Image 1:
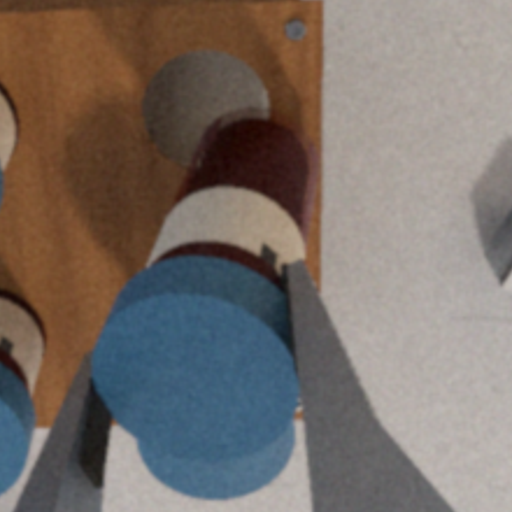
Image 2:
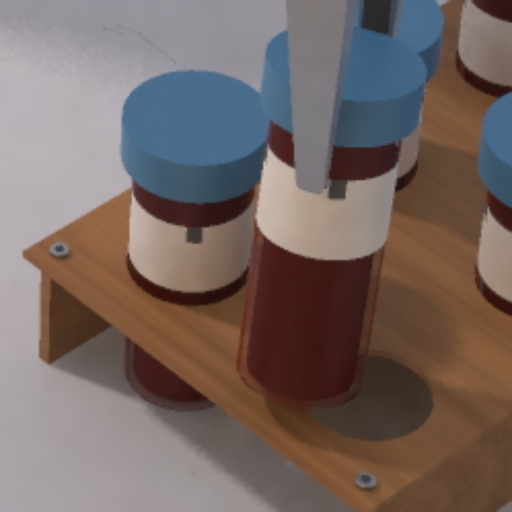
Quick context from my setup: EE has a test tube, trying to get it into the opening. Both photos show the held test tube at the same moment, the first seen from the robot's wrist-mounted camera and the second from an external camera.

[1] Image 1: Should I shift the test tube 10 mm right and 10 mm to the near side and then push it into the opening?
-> No. That move goes the wrong way. Tilt the test tube's rear end 10° right and 4° to the near side, pivoting on its tip. Shift the test tube 10 mm left and 10 mm to the near side. Then slide it straight in.
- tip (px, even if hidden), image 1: (257, 162)
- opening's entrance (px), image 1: (205, 112)
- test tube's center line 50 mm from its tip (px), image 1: (218, 298)
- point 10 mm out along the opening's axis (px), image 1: (205, 129)
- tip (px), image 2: (299, 375)
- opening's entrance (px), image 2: (368, 394)
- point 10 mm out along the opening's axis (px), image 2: (372, 357)
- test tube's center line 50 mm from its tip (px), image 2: (331, 160)
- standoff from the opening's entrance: 4 mm
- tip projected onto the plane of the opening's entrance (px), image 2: (297, 391)
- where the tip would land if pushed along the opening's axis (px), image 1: (256, 154)
